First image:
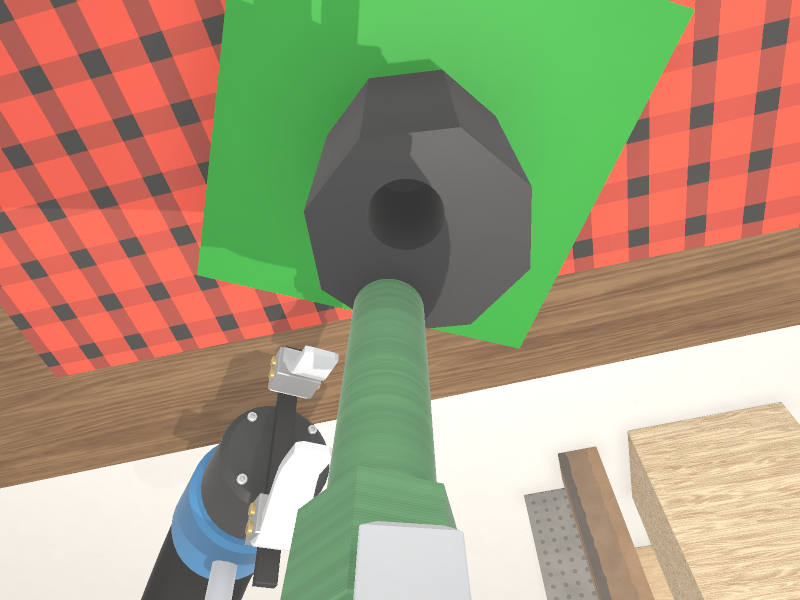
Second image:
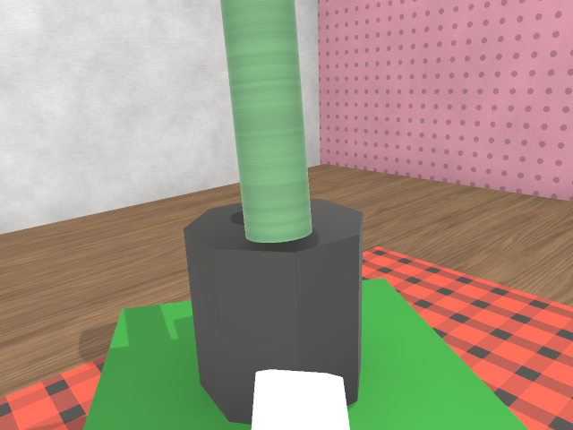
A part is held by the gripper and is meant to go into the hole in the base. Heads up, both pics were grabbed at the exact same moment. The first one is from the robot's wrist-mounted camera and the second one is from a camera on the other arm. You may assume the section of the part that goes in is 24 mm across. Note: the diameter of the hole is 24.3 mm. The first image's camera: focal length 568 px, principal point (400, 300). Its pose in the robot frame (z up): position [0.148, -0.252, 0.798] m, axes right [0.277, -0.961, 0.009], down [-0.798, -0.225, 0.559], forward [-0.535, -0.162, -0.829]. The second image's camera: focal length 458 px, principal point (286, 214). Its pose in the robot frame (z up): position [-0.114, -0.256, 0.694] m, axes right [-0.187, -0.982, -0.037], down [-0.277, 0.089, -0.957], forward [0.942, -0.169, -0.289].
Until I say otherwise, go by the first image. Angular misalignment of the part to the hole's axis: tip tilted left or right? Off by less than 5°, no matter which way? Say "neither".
neither

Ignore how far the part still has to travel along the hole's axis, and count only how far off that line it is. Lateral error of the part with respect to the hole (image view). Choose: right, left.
Left

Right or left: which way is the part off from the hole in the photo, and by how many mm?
Left, 5.9 mm

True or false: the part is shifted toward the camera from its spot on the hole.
False

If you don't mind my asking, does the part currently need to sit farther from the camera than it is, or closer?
closer

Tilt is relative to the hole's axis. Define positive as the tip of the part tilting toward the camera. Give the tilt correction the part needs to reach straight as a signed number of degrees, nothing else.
5

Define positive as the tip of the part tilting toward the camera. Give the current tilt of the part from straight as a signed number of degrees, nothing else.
-5
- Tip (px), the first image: (388, 310)
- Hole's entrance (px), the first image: (406, 215)
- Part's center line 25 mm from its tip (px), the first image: (387, 351)
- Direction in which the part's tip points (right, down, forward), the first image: [0.00, -0.48, 0.88]
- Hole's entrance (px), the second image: (257, 216)
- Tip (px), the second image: (278, 233)
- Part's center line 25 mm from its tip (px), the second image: (272, 164)
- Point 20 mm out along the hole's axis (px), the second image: (254, 171)
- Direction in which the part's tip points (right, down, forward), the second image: [0.08, 0.97, 0.21]
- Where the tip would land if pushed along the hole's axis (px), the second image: (279, 242)
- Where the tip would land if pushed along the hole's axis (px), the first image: (388, 304)

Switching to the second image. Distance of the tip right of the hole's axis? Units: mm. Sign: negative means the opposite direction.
8.2

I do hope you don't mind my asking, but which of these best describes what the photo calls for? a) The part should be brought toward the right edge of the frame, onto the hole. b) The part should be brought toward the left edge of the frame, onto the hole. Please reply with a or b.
b
